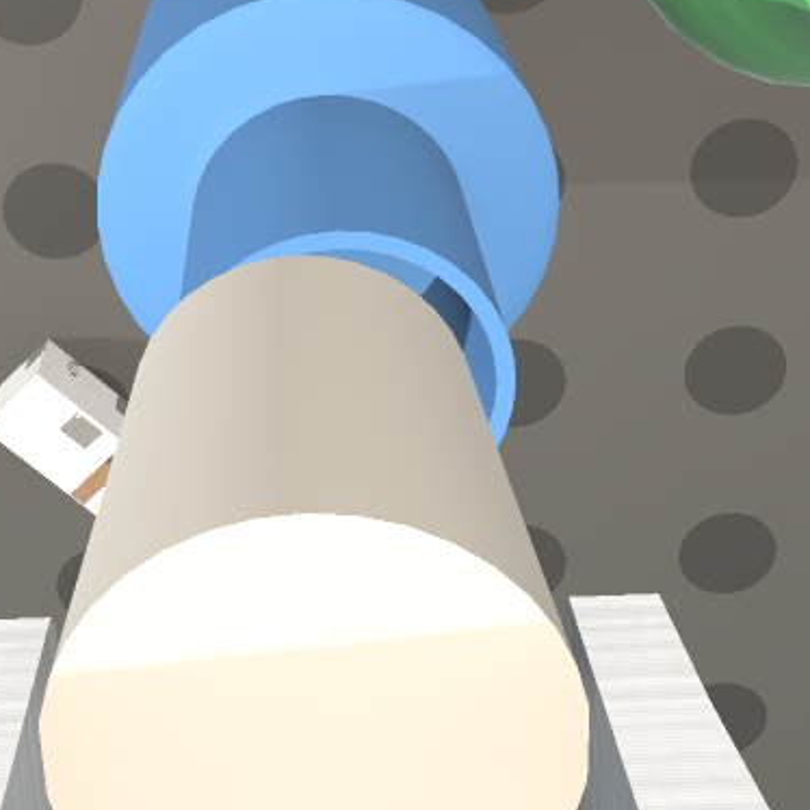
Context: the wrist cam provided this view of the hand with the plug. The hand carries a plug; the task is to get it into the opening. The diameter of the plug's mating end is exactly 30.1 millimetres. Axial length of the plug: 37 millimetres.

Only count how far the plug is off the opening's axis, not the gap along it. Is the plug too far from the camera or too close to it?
Too close to the camera, by 9.7 mm.
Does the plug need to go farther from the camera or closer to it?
Farther from the camera, by 9.7 mm.
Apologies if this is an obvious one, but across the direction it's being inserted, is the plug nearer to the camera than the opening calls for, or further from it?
nearer
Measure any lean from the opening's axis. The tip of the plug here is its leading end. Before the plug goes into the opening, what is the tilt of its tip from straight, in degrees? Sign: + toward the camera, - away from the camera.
-2°
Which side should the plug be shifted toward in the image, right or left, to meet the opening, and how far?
Right, 3.7 mm
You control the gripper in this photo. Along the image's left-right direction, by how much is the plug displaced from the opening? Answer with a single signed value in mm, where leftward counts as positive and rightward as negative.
+3.7 mm
